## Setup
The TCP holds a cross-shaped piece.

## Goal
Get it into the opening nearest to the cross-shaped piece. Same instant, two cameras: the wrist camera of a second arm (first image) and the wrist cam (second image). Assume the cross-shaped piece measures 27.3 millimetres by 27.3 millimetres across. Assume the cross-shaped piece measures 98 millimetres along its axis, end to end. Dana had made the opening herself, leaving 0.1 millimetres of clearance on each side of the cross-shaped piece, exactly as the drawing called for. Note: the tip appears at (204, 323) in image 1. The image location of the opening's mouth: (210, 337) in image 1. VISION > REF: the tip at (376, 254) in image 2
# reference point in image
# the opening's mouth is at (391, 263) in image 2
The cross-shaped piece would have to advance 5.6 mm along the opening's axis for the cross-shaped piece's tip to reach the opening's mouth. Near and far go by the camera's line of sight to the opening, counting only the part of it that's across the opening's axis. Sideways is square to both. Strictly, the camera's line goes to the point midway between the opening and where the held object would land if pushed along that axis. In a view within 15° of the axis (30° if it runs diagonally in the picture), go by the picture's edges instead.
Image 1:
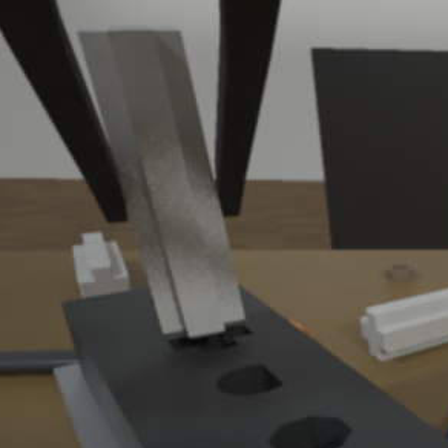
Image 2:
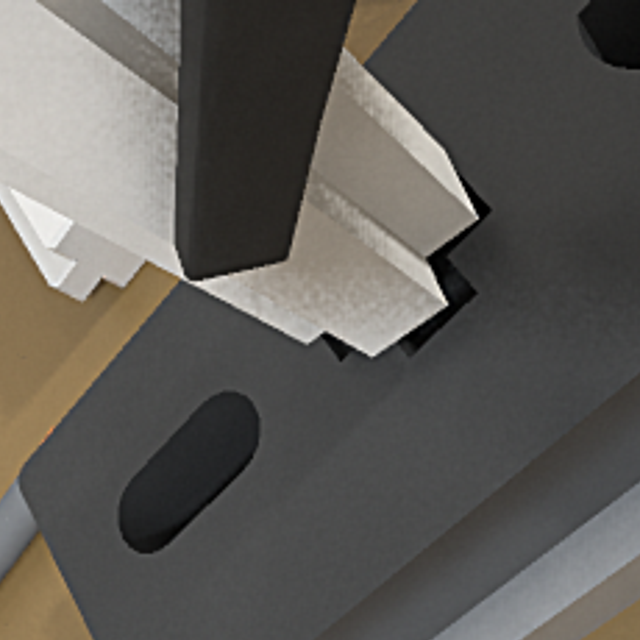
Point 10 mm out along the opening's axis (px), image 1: (205, 311)
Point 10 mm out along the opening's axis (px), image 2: (357, 236)
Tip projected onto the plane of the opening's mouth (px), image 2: (394, 268)
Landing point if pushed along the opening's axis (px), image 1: (207, 337)

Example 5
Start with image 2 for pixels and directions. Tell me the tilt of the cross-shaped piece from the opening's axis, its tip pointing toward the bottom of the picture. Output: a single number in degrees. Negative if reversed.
-1

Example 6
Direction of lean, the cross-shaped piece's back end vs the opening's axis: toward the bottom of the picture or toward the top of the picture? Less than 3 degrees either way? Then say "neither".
neither

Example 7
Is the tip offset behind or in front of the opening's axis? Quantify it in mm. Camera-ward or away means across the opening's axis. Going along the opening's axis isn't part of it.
In front, 1.1 mm

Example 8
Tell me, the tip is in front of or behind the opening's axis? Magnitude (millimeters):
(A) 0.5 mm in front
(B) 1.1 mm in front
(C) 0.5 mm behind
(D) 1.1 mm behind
B

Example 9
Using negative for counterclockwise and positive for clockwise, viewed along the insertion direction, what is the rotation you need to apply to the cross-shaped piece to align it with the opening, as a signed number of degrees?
-12°

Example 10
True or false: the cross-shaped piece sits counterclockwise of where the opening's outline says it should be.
False.

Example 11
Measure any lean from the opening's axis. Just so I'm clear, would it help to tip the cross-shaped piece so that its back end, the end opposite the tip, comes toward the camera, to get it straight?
No

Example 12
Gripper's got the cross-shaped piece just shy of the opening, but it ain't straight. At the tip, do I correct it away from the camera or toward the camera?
Toward
